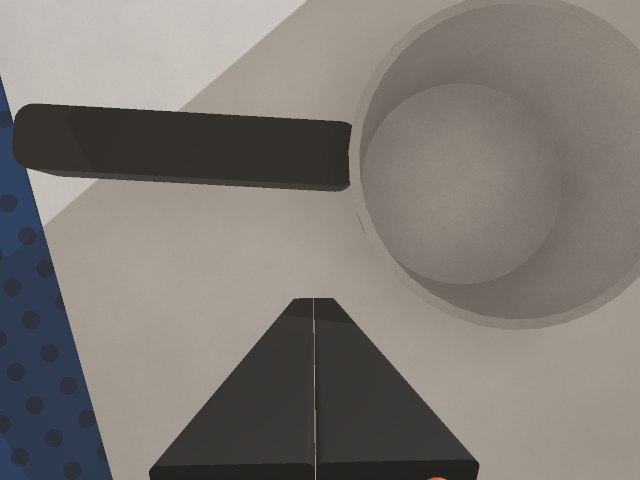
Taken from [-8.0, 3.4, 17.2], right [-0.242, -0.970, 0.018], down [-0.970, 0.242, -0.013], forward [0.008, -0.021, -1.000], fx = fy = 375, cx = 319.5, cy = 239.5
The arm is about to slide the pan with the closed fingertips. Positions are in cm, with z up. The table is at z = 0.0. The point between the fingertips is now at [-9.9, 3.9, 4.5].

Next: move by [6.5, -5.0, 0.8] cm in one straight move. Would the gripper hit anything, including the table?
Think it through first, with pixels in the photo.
Path of the gripper's tip: [313, 302] to [416, 70]
Height above the table: 4.5 cm to 5.3 cm
After 2.7 cm, a finger hits the pan at [366, 226].
Answer: Yes.

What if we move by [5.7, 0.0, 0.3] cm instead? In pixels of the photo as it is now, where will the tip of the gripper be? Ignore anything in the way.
[272, 137]

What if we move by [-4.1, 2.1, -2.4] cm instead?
[288, 405]

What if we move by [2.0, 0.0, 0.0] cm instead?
[299, 245]
